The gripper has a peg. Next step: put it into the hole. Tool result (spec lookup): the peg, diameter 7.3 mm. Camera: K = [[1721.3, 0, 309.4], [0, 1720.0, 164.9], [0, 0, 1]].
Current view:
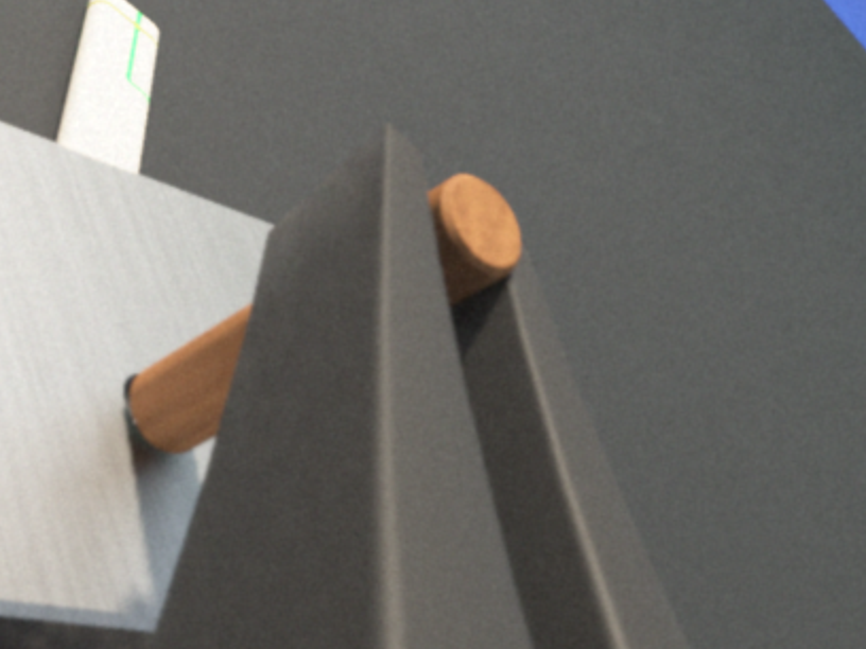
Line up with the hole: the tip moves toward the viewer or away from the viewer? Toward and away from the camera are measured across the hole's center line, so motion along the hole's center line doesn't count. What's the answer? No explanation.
Away
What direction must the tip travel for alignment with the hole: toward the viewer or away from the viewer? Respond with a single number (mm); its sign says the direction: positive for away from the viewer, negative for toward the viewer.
1.1
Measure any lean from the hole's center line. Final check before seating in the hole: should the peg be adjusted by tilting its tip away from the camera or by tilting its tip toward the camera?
It should be adjusted by tilting its tip 16.6° toward the camera.
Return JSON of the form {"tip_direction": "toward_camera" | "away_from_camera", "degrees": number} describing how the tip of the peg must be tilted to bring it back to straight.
{"tip_direction": "toward_camera", "degrees": 16.6}
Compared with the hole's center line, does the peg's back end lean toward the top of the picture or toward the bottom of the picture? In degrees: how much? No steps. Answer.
6.8° down
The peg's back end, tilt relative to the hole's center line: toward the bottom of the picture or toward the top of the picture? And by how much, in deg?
6.8° down
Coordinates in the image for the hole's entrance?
(159, 412)
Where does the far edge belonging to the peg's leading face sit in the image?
(188, 393)
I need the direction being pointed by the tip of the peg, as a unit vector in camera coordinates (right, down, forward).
[-0.65, 0.44, 0.62]
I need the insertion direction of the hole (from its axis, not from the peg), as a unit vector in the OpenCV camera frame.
[-0.69, 0.62, 0.37]
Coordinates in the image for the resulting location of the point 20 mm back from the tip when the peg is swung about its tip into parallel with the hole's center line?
(343, 259)
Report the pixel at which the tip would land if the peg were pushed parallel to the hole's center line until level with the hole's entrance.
(155, 419)
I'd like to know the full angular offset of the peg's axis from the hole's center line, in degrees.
17.9
